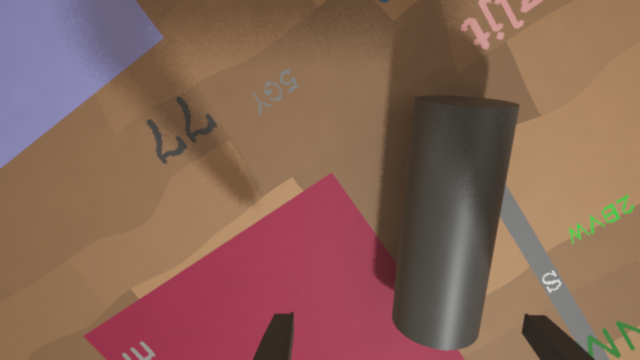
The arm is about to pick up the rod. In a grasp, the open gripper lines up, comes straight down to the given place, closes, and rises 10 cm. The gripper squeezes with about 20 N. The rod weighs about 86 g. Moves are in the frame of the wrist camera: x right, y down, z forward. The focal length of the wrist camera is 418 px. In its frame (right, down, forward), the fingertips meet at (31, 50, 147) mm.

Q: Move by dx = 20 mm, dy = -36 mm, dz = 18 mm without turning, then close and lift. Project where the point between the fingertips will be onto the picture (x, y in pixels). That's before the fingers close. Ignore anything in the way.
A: (448, 216)

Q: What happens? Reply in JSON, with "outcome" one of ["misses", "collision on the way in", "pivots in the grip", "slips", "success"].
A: {"outcome": "success"}

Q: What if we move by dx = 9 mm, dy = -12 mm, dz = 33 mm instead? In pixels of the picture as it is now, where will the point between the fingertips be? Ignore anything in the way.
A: (413, 268)

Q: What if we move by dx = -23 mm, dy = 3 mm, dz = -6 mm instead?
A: (342, 336)
